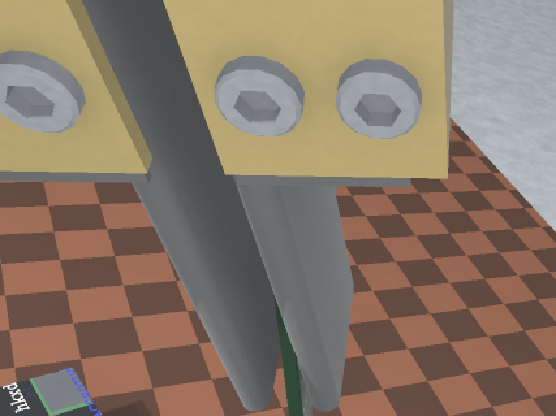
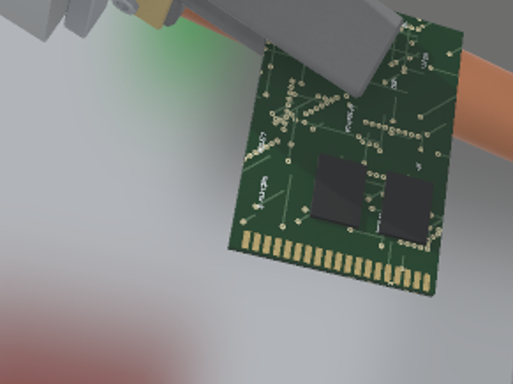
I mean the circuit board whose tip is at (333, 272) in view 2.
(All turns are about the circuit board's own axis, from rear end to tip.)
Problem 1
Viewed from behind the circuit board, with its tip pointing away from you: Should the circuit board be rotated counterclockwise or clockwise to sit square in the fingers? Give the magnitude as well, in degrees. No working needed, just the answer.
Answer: Counterclockwise, 2.6 degrees
